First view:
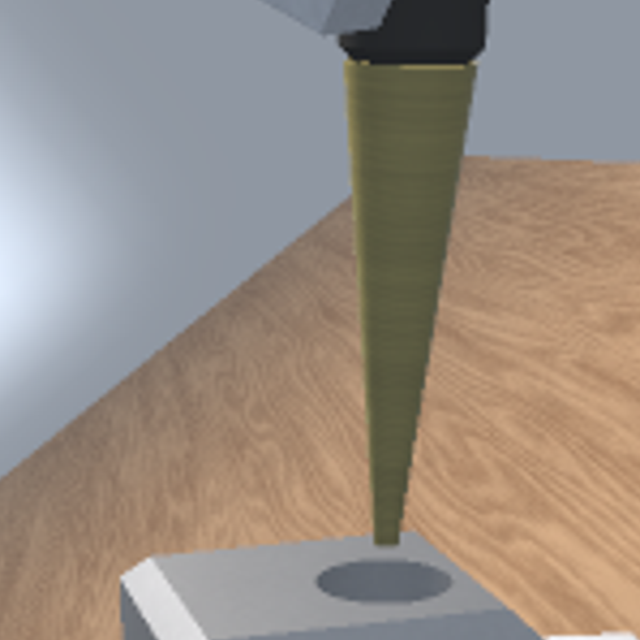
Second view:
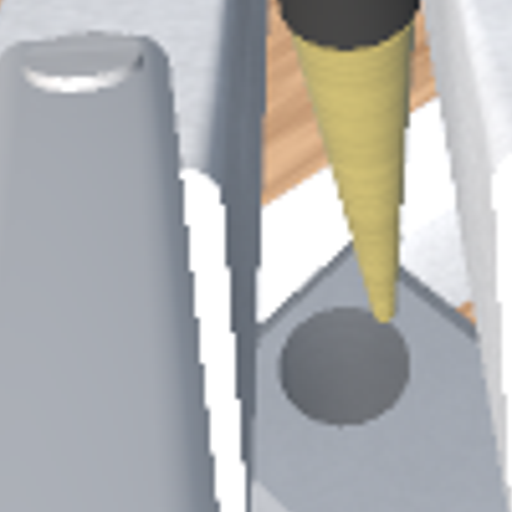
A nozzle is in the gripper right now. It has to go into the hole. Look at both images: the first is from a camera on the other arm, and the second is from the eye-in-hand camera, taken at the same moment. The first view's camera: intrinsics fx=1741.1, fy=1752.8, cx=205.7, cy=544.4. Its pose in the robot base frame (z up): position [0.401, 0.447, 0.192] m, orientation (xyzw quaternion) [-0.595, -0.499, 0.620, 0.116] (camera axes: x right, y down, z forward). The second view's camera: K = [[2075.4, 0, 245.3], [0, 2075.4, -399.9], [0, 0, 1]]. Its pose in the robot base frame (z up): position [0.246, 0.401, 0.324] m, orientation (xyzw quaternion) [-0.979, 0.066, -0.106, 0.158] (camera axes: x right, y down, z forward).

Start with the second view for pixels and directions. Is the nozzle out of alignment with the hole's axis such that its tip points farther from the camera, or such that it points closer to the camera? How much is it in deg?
closer, 3 degrees
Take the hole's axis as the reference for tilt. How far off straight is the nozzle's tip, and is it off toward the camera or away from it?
3°, toward the camera
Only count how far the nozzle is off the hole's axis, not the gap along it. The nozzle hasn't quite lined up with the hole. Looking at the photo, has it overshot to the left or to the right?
It has overshot to the right.
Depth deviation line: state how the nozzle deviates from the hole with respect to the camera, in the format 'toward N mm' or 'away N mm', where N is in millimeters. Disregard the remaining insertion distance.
away 1.5 mm
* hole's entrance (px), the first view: (383, 580)
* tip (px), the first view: (386, 543)
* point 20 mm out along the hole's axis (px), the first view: (385, 319)
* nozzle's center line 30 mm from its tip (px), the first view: (407, 122)
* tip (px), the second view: (384, 312)
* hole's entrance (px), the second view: (344, 365)
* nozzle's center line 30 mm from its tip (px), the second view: (355, 46)
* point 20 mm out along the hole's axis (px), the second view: (324, 210)
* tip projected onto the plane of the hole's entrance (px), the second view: (387, 342)
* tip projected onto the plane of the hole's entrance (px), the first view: (385, 598)
